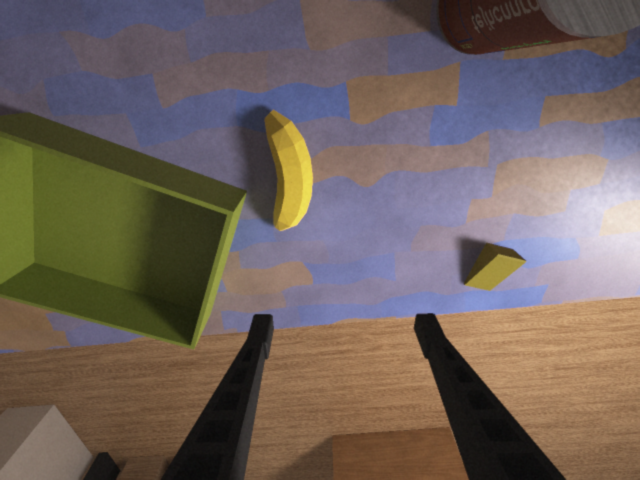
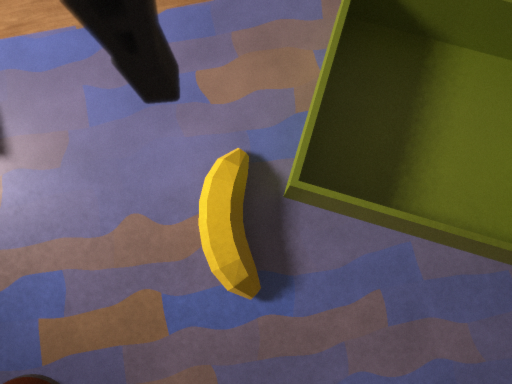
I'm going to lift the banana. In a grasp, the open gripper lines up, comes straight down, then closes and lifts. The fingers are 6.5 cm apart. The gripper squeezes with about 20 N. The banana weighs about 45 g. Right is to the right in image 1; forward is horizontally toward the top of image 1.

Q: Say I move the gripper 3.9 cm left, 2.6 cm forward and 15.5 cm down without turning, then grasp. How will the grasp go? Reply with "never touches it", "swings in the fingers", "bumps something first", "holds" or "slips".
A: holds

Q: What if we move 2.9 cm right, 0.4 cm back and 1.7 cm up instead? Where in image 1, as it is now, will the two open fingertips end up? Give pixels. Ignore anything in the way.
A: (338, 357) and (493, 357)

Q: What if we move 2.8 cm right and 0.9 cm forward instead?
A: (334, 305) and (480, 305)

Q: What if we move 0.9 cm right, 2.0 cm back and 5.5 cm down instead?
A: (300, 288) and (401, 287)

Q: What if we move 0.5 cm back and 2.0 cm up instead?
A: (267, 363) and (425, 363)
